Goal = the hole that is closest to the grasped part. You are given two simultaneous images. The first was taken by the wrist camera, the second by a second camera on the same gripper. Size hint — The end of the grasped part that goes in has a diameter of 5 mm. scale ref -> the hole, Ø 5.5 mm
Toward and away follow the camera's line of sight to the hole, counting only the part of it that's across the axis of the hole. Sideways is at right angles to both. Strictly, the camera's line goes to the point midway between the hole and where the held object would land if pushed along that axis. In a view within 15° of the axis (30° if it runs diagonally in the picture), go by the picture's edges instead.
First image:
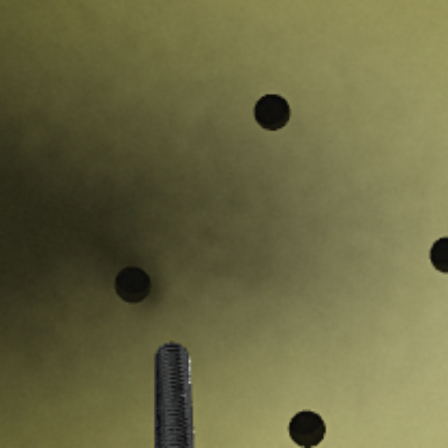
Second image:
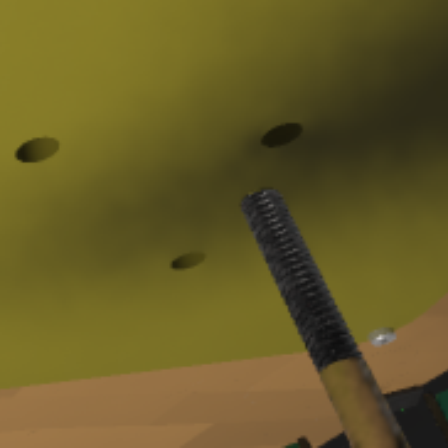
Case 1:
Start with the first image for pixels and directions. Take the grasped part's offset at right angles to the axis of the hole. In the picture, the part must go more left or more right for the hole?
More left

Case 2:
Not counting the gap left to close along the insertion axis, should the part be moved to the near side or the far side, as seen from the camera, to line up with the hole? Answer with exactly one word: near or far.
near

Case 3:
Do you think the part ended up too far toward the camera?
No

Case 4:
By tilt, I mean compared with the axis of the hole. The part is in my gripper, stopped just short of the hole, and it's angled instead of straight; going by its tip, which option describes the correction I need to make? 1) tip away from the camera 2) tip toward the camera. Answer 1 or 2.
1

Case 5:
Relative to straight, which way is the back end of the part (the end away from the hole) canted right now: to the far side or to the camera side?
Far side
